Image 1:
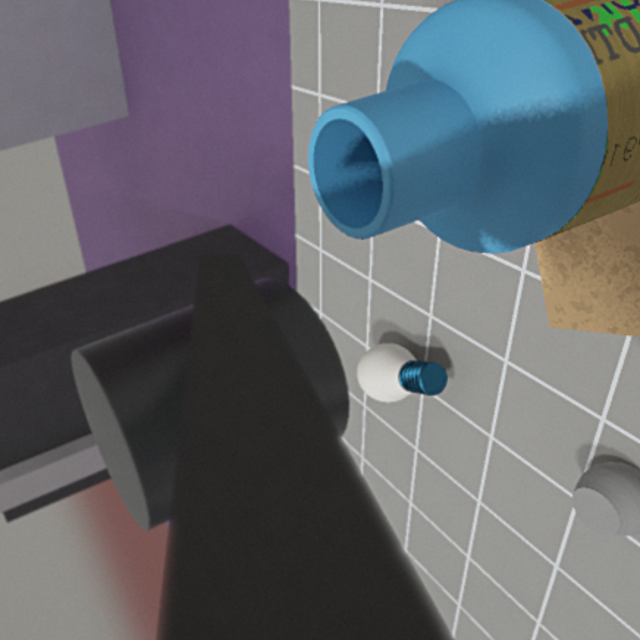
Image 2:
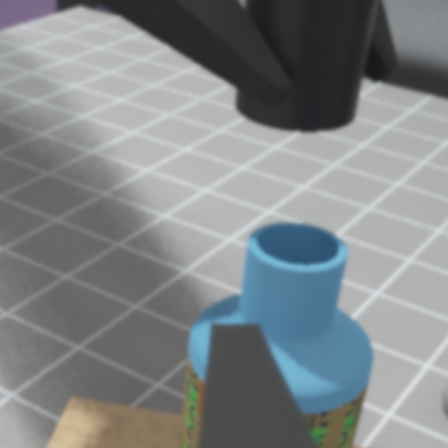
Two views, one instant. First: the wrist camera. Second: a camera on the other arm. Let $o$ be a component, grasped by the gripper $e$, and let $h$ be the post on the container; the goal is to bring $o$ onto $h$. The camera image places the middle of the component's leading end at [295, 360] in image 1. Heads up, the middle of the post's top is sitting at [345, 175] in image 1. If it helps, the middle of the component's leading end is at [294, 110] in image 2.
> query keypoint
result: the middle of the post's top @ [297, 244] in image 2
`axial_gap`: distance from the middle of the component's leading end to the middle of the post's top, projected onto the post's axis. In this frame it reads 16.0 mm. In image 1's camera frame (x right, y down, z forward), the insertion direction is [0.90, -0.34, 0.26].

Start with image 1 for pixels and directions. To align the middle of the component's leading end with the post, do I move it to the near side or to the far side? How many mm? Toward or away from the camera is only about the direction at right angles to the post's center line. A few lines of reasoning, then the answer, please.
Image 1: leading end at [295, 360], post at [345, 175]
Image 2: leading end at [294, 110], post at [297, 244]
Let g be the gap along the axis, d the offset away from image 1's camera, and s the offset downward in image 1
s ≈ 19.6 mm
In image 1 it looks 11.3 mm out along the axis: 0.82 g + 0.56 d - 0.07 s = 11.3
In image 2 it looks -4.5 mm across the axis (right is positive): 0.98 d - 0.19 s = -4.5
Solving: g = 16.0 mm, d = -0.8 mm
=> far side, 0.8 mm
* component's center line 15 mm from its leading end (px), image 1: [186, 406]
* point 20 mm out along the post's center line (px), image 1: [209, 220]
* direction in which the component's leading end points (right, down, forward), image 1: [0.90, -0.35, 0.27]
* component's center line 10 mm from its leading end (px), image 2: [303, 52]
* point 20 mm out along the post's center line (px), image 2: [316, 131]
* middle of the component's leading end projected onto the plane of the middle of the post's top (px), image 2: [282, 194]
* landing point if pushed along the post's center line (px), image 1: [400, 317]
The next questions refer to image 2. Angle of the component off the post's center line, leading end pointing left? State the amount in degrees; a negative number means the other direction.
0
